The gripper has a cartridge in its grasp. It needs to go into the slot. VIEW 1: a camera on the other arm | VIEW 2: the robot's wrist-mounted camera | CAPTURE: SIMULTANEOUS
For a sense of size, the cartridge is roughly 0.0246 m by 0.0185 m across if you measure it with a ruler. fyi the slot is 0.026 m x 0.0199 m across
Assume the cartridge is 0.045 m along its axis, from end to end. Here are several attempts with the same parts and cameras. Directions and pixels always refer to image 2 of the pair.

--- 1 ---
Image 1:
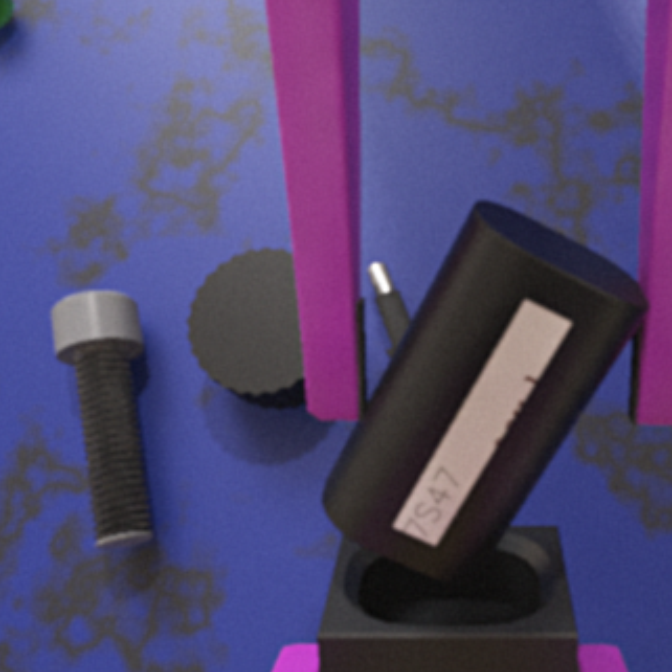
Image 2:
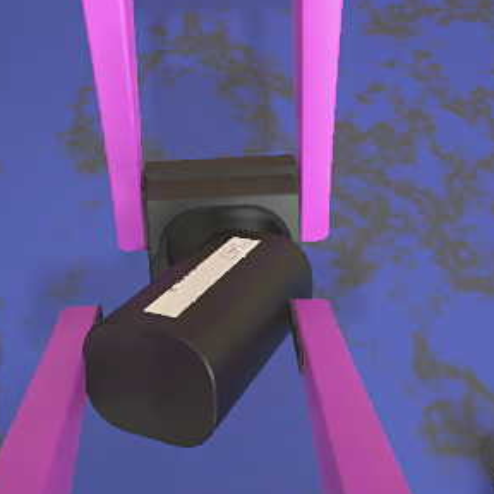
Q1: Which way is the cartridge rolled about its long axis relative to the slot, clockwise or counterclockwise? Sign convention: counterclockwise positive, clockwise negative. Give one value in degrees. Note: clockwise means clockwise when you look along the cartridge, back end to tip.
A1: 0.1
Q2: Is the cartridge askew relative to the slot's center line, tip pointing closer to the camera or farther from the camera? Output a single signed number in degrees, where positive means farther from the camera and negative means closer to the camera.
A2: 6.5
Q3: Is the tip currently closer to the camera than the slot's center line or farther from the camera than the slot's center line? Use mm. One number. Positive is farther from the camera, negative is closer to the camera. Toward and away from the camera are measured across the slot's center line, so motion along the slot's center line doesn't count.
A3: 0.9
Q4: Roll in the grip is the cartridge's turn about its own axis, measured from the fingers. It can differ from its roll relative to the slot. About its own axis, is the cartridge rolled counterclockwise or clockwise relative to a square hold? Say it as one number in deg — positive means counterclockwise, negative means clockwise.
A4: 0.7
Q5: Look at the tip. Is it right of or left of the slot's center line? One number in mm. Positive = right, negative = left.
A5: 6.4

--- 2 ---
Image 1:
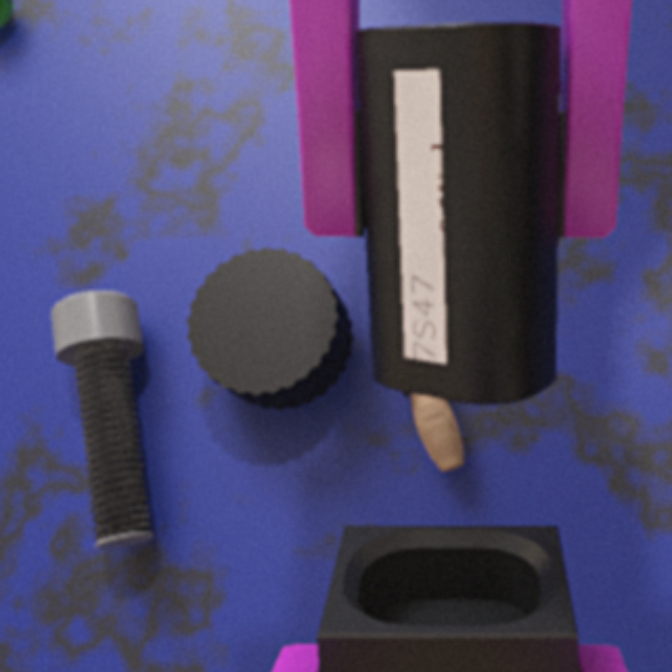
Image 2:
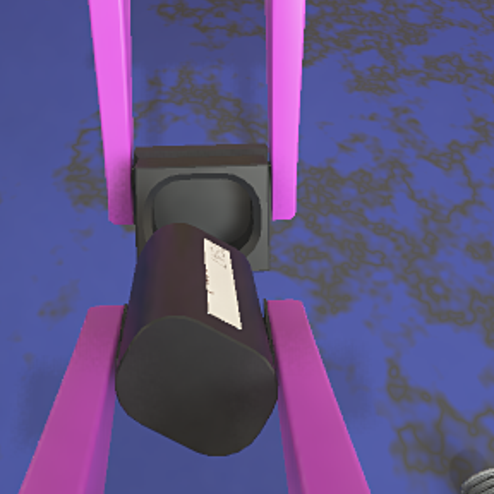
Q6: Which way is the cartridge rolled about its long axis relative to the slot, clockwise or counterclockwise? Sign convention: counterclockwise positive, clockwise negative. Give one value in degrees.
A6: -30.6
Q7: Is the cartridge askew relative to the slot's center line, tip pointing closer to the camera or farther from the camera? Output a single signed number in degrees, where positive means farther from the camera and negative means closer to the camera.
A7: -2.4
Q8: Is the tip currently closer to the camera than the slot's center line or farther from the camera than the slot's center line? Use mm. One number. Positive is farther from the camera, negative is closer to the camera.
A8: 3.8
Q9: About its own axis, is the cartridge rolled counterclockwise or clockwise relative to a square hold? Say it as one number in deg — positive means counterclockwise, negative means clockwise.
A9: -30.7
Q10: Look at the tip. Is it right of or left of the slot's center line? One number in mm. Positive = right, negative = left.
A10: -1.9

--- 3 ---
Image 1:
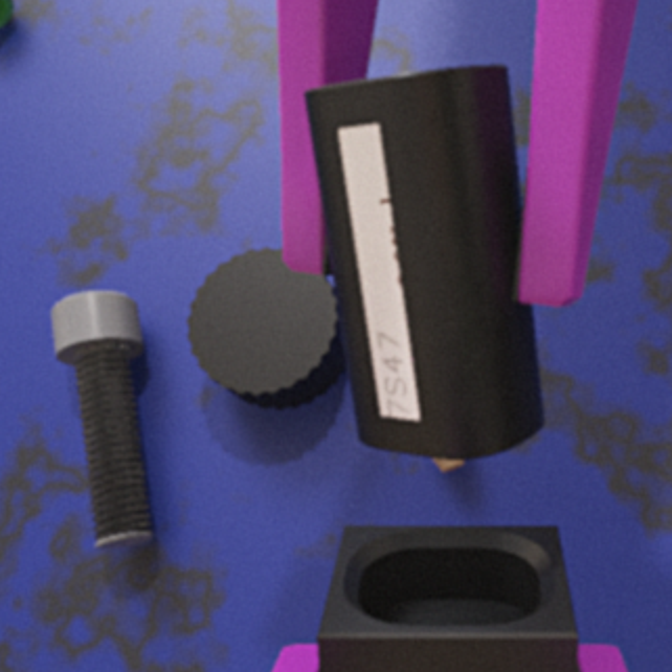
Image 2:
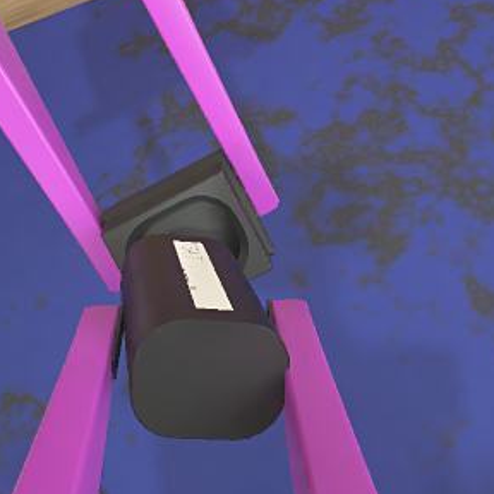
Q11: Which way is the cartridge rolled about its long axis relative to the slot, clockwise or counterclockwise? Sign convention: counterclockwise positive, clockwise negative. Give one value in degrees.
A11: -35.5
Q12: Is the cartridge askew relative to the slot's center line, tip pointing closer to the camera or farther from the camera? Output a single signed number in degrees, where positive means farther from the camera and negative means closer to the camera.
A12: -0.3
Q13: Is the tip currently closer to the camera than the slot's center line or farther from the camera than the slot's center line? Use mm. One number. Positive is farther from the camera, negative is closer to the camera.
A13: -1.6
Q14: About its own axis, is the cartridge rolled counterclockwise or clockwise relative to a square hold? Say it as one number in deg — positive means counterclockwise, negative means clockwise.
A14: -9.0
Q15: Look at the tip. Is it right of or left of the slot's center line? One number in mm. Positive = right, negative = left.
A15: -1.3

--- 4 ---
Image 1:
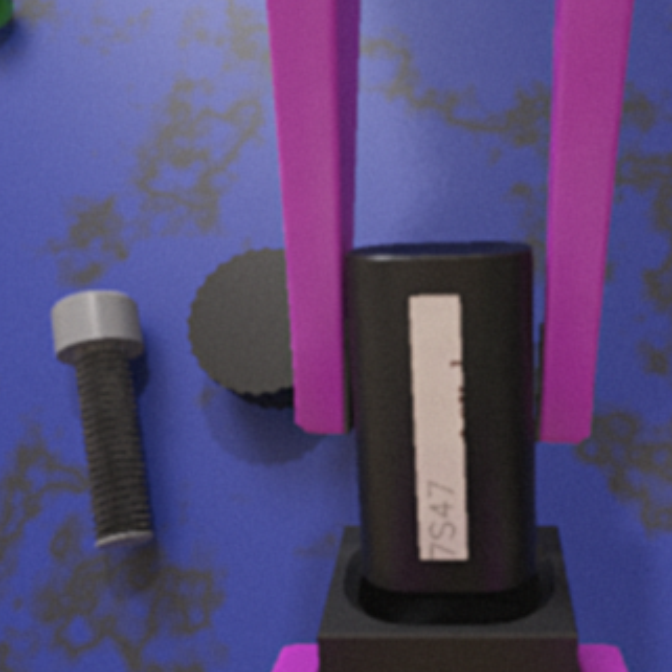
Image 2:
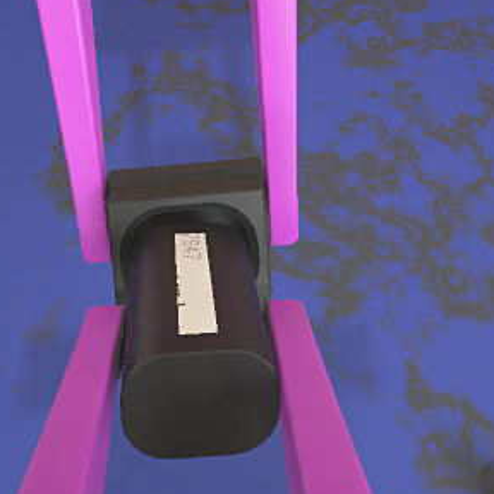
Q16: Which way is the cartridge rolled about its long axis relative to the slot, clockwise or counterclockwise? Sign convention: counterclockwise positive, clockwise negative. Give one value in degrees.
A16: -3.5
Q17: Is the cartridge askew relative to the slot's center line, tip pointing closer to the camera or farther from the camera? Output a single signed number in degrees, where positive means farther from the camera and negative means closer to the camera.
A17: -6.9
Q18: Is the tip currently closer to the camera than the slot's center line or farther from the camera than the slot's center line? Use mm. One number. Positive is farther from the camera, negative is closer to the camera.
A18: 0.6
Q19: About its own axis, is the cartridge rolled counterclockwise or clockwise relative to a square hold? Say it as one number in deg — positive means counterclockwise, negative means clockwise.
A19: -0.3
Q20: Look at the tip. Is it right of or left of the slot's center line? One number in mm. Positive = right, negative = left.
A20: -0.1

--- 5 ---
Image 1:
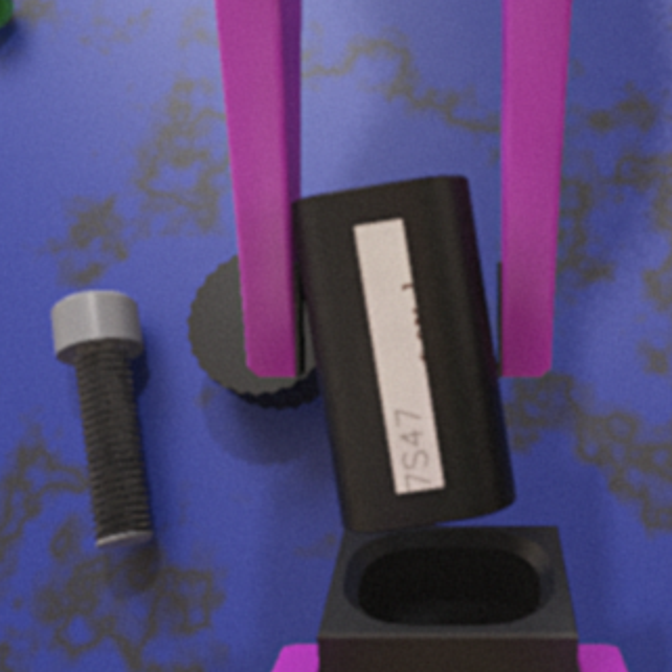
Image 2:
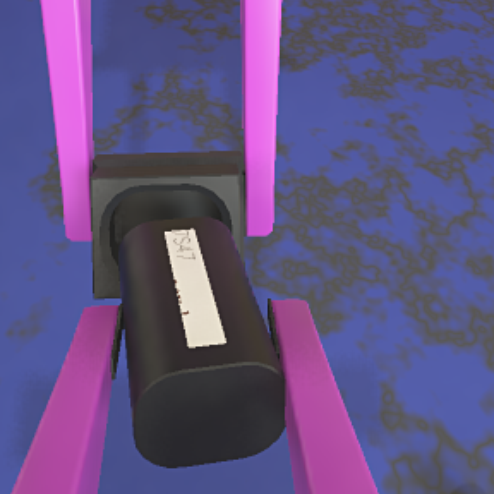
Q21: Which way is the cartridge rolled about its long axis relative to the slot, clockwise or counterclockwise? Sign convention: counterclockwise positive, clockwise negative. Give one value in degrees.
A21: 0.0
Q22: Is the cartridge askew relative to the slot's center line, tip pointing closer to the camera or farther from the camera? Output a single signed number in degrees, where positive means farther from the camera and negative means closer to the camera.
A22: -13.9
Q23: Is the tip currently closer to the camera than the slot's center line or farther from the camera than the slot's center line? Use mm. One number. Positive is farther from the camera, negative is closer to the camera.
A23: 1.2
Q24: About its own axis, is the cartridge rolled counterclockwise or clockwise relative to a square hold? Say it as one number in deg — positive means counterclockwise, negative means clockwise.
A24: -1.2
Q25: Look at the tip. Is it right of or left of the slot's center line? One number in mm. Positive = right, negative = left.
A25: 2.9

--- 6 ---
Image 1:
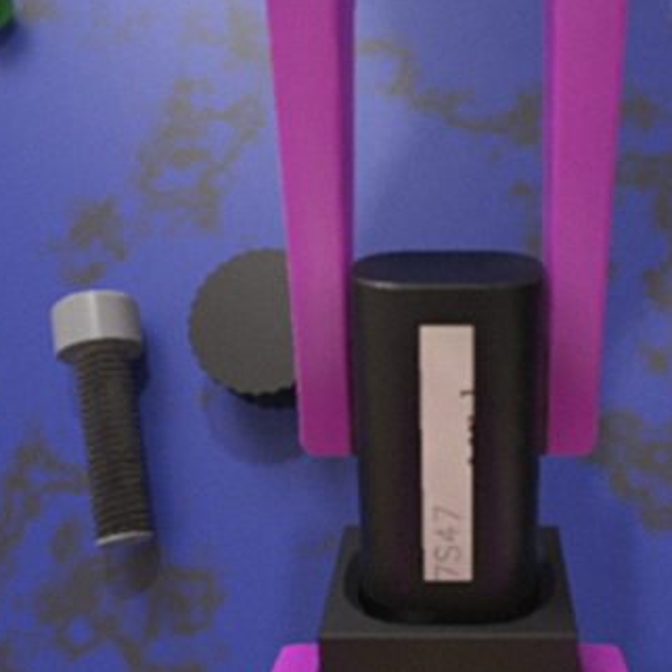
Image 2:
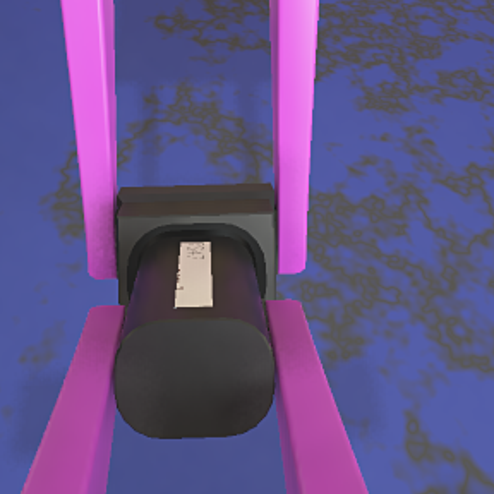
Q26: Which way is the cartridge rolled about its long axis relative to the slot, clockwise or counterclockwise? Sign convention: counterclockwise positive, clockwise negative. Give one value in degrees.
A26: 0.0
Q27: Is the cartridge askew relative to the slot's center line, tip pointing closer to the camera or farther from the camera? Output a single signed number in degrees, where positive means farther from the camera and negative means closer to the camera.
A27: 0.0
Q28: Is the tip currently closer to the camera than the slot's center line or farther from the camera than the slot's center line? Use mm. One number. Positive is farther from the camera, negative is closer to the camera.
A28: 0.0
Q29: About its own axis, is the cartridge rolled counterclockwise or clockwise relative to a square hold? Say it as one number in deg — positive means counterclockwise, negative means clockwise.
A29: 0.0
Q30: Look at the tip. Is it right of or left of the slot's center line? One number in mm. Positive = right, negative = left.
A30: 0.0
